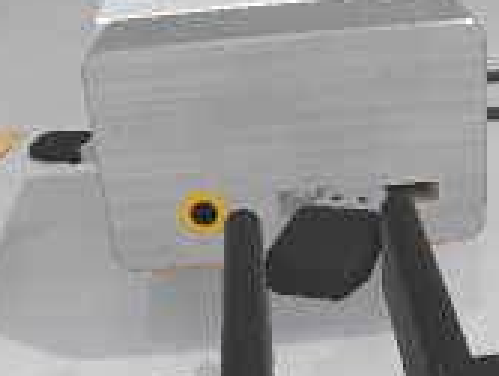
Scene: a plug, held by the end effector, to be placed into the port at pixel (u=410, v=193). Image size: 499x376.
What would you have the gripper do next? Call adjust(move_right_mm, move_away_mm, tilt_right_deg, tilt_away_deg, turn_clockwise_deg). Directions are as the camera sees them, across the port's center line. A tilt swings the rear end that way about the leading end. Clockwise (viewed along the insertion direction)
adjust(10.5, 10.7, 20, 7, 0)
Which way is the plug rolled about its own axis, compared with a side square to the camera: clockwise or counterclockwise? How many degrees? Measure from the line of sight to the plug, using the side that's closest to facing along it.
counterclockwise, 30°
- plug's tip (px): (357, 196)
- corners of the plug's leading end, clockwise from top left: (328, 184), (387, 188), (387, 208), (329, 204)
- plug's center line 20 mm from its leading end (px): (329, 244)
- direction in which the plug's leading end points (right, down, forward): [0.29, -0.36, 0.89]
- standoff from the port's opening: 14 mm
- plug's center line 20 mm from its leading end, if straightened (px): (370, 247)
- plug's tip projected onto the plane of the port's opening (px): (350, 166)
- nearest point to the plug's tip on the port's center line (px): (422, 225)
